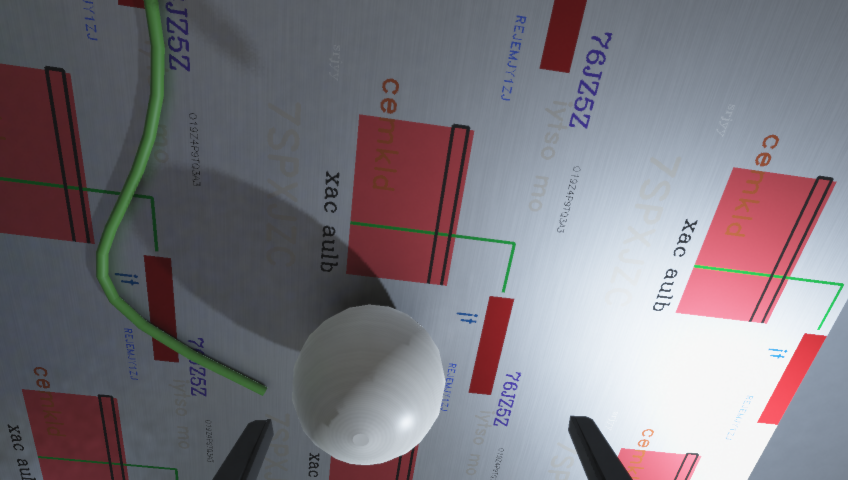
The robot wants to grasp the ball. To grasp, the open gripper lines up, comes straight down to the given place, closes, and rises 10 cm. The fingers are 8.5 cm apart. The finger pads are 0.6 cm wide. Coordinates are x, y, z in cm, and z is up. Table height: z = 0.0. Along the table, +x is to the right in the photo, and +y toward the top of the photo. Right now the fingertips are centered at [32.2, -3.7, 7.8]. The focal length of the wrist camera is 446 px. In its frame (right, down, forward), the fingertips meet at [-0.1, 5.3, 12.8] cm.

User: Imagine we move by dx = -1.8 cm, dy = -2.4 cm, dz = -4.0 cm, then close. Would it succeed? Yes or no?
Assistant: Yes

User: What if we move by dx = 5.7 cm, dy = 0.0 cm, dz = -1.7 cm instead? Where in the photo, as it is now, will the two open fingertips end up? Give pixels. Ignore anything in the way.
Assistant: [465, 383] and [725, 380]

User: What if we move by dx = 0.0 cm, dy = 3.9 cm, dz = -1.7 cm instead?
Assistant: [273, 277] and [566, 274]
